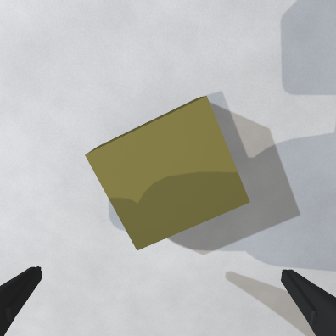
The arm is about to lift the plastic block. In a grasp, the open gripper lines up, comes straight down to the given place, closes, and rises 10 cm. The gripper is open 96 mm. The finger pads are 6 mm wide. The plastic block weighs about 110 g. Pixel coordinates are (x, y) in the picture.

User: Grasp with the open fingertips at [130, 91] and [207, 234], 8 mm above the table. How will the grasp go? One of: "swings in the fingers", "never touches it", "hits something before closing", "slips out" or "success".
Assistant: success
